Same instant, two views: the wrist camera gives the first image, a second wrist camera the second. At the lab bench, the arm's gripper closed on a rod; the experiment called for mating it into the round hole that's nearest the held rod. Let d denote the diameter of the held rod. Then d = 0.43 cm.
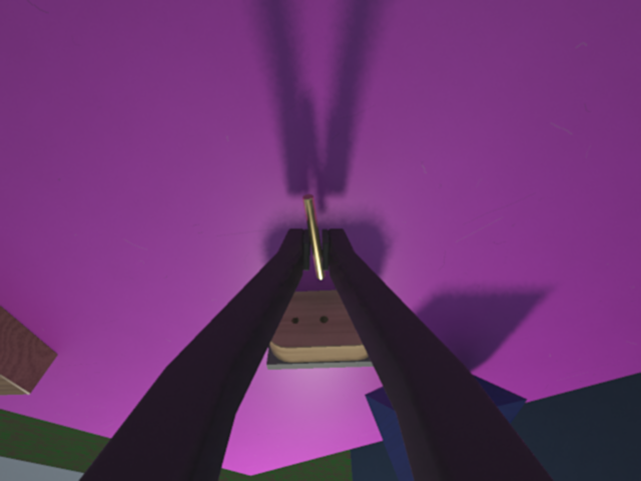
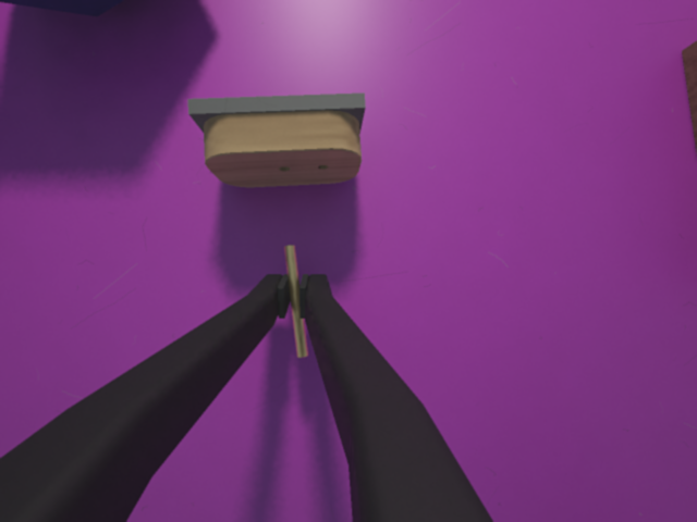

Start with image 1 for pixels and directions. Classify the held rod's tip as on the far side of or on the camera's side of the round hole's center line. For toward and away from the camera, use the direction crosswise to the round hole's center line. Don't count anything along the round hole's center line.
Far side

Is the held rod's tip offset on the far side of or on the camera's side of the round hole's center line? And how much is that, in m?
0.003 m to the far side

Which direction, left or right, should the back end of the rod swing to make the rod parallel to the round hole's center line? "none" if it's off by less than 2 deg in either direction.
Right

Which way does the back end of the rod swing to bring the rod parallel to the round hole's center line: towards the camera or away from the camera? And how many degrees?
0 deg
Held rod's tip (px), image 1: (321, 275)
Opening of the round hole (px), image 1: (323, 319)
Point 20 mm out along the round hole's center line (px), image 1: (322, 294)
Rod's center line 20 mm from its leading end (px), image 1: (315, 243)
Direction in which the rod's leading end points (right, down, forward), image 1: [0.12, 0.75, 0.65]
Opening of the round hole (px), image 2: (284, 168)
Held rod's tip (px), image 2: (289, 246)
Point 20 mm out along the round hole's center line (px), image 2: (287, 219)
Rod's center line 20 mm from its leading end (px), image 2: (295, 296)
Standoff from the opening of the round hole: 0.030 m
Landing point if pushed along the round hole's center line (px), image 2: (285, 171)
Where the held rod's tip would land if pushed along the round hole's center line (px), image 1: (323, 315)
